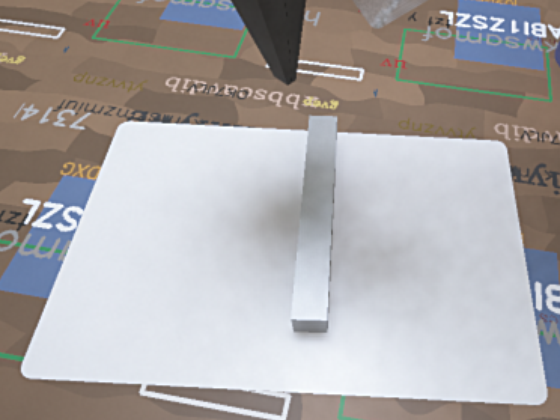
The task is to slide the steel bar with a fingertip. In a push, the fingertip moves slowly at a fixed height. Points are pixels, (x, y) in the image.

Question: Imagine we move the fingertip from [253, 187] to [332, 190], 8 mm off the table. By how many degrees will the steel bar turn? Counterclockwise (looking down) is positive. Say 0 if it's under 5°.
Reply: -19
